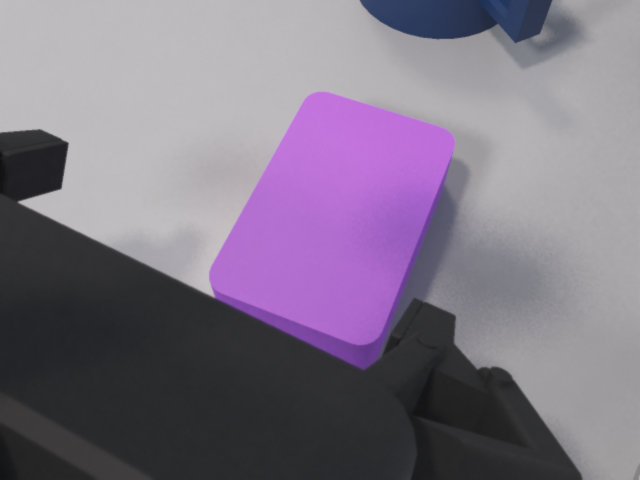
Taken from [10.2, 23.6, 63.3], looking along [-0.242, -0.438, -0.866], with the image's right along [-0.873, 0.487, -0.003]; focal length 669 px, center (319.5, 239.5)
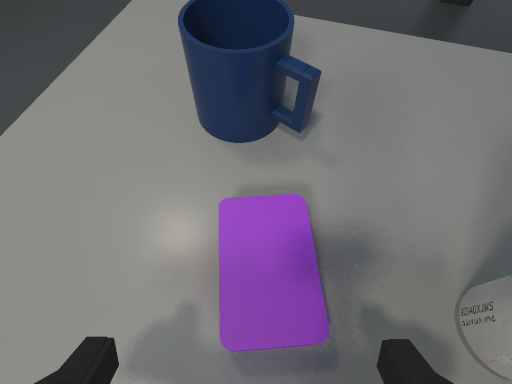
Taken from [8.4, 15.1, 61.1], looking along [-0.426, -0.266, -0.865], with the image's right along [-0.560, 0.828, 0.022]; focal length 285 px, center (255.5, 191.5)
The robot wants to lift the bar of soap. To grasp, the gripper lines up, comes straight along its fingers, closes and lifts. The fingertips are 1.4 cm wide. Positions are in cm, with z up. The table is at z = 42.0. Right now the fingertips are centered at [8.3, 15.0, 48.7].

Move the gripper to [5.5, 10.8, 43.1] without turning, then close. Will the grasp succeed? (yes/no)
no

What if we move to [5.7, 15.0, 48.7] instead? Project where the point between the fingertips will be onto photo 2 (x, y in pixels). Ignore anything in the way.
[284, 293]

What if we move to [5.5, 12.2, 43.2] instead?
[237, 281]

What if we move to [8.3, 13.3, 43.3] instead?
[224, 334]

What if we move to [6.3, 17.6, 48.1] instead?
[329, 347]
